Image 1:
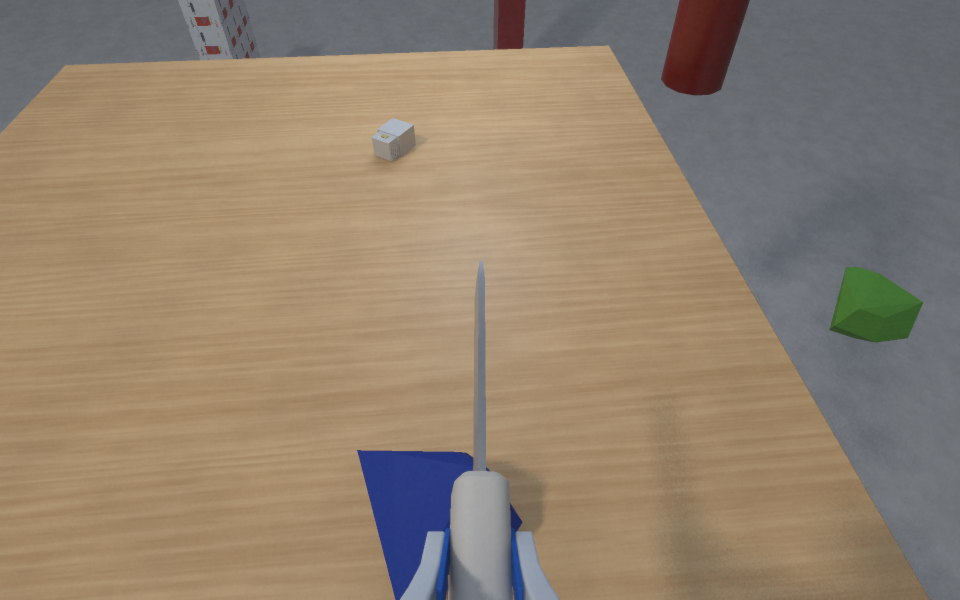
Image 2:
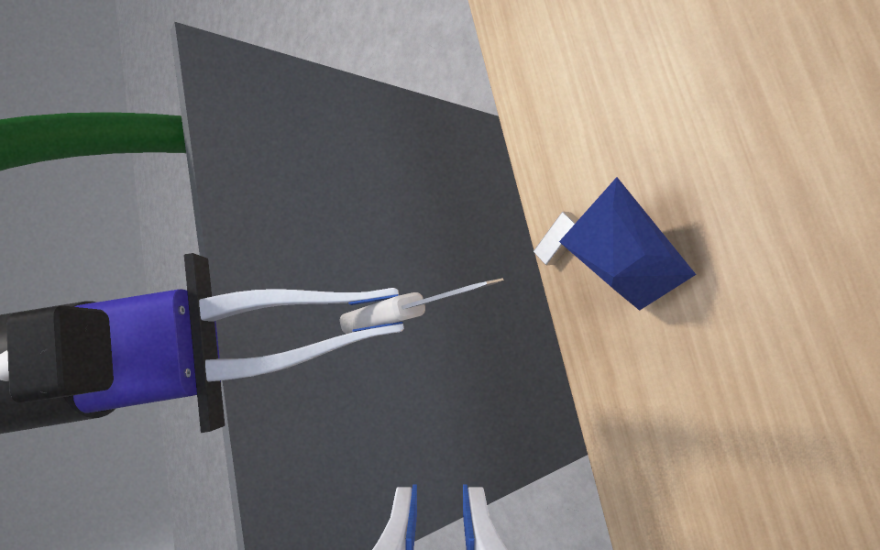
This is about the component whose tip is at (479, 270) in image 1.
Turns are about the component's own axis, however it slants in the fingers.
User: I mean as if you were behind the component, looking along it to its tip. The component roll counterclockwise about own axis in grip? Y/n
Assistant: no
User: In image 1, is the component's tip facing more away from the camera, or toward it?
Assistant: away
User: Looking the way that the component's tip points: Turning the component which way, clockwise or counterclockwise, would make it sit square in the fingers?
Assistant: counterclockwise
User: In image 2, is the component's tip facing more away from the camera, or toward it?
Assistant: toward
